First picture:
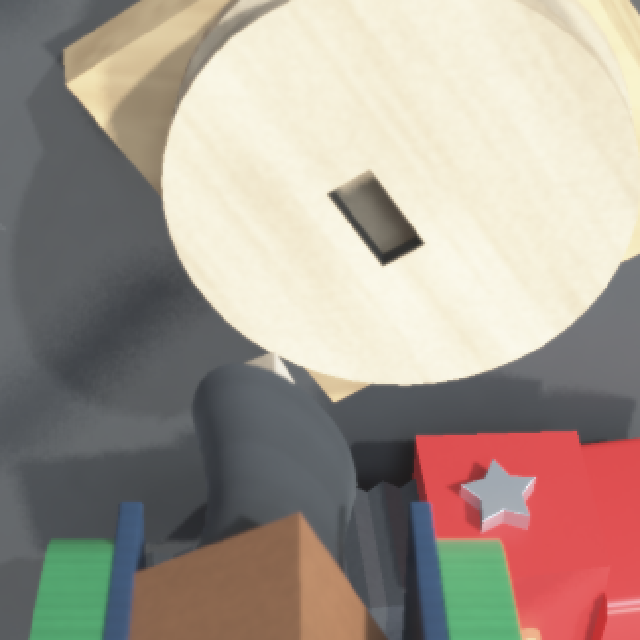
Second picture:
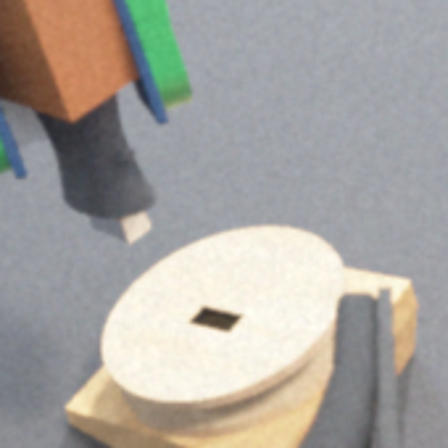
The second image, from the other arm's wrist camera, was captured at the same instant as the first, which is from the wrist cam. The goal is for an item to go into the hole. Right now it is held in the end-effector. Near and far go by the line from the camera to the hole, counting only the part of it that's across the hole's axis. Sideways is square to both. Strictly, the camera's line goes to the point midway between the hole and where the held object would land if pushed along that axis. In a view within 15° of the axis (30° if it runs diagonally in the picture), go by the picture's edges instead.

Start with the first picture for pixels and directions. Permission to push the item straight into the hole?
Not yet. Swing the item's back end 3.8° to the left, pivoting on its tip. Turn it 7.7° anticlockwise, as seen from its back end. Move the item 0.007 m to the right and 0.001 m nearer to the camera. Then push it straight in.
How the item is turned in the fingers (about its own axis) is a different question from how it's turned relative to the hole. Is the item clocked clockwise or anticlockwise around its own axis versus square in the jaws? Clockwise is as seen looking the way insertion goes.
Anticlockwise
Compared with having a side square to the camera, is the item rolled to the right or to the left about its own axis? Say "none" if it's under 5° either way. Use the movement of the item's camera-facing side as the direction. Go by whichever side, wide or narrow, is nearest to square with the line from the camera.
Left
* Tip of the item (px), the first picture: (276, 398)
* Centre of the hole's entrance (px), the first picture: (376, 219)
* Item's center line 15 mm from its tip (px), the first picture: (276, 533)
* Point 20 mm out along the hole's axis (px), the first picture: (370, 362)
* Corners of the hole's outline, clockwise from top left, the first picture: (325, 193), (370, 169), (426, 244), (382, 267)
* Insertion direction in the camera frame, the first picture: [0.07, -0.67, 0.74]
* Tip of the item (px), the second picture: (121, 228)
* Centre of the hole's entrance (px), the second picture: (215, 319)
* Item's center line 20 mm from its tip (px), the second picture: (77, 114)
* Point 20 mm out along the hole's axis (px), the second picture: (172, 222)
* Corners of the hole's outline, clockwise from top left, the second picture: (203, 305), (245, 314), (229, 333), (186, 323)
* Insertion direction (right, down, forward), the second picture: [0.26, 0.79, 0.55]
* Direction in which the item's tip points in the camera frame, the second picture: [0.20, 0.82, 0.54]
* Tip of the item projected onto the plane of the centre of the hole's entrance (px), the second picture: (176, 343)
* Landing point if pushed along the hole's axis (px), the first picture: (293, 227)
